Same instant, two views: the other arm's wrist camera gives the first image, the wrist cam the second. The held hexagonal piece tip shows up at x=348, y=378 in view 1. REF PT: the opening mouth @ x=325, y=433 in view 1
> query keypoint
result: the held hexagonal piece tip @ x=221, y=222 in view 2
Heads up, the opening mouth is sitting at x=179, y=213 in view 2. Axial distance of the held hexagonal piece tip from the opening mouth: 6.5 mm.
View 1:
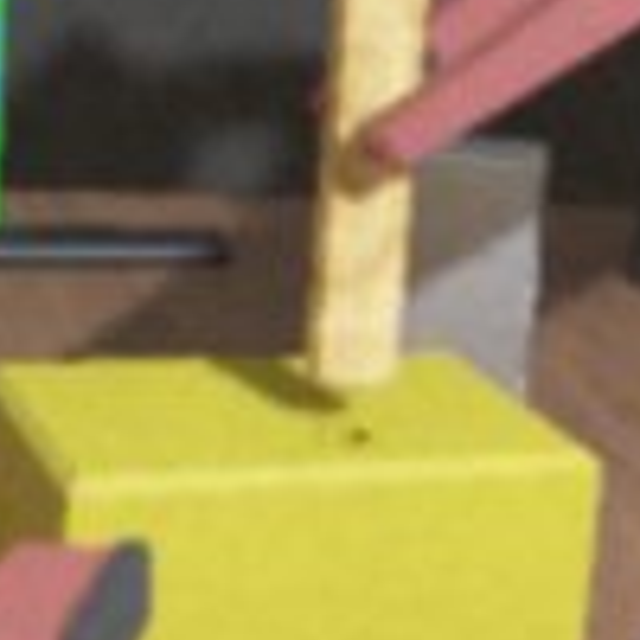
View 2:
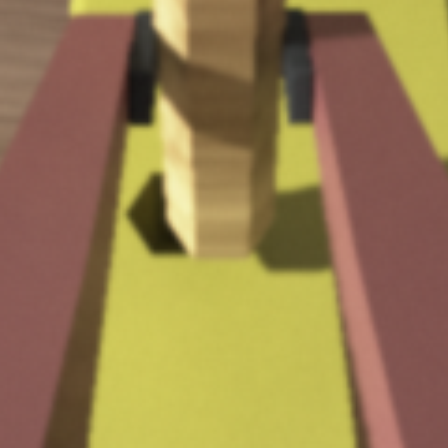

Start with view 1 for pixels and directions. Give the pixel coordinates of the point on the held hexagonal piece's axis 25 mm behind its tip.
x=362, y=211
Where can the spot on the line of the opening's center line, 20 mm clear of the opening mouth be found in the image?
x=336, y=299
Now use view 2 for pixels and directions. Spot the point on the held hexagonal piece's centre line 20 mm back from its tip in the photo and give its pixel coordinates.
x=221, y=138
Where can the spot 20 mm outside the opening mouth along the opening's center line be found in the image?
x=175, y=132
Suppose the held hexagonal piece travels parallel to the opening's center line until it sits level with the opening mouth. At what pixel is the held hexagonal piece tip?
x=221, y=245
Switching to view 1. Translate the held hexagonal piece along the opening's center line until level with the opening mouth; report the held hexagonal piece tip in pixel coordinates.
x=344, y=421
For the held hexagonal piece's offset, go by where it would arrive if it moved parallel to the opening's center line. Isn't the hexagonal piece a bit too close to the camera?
No
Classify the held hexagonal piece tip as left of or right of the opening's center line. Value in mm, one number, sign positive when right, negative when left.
+2.6
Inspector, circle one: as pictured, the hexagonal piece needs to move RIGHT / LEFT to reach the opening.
Left
